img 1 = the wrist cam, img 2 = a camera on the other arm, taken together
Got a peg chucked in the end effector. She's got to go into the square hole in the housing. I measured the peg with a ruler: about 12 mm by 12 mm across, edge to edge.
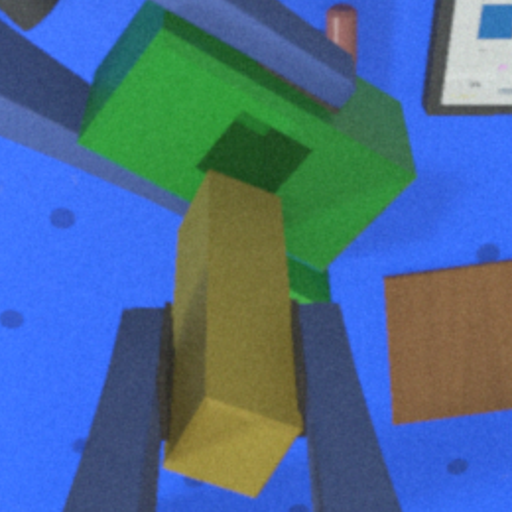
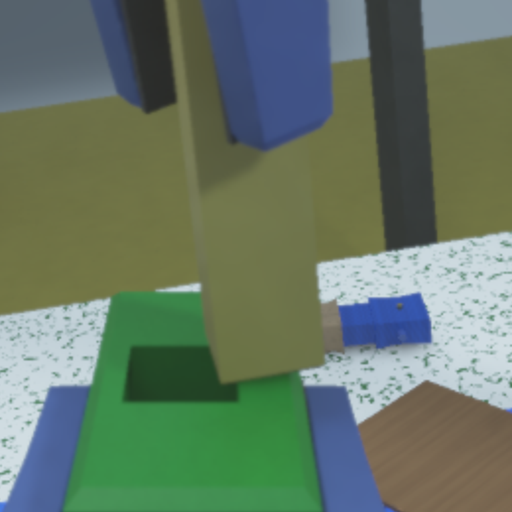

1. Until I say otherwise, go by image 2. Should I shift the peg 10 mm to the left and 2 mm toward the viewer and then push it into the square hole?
Not yet. Swing the peg's back end 6 degrees to the right, pivoting on its tip. Turn it 9 degrees clockwise, as seen from its back end. Then make that move, and guide it straight in.

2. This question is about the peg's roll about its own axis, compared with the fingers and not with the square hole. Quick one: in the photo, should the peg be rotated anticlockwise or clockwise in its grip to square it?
It should be rotated anticlockwise in its grip.
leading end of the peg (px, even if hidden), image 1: x=228, y=211
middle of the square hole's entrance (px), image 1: x=253, y=158
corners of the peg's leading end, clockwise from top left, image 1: x=211, y=172, x=274, y=196, x=244, y=248, x=182, y=225
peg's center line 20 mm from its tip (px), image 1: x=229, y=293
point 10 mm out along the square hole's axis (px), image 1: x=253, y=201
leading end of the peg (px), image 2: x=263, y=352
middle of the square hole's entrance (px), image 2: x=182, y=373
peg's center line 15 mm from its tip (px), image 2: x=251, y=237
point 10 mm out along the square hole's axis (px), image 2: x=181, y=295
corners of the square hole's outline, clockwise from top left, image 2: x=130, y=346, x=236, y=346, x=239, y=403, x=121, y=403
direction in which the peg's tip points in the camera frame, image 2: [0.10, 0.94, 0.33]
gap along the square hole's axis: 2 mm
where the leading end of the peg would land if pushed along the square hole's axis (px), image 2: x=263, y=365
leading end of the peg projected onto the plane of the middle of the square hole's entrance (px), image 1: x=228, y=204

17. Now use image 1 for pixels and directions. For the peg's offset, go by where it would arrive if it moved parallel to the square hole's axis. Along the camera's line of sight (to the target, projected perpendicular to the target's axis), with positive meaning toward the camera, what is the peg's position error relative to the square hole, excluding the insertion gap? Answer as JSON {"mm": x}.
{"mm": -9}

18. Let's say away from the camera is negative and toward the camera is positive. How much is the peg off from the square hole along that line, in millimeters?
-9 mm

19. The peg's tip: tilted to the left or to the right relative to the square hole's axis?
left

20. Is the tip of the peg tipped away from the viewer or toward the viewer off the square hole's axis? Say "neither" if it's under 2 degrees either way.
away

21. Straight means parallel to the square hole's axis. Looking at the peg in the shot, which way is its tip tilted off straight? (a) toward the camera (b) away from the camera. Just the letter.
b
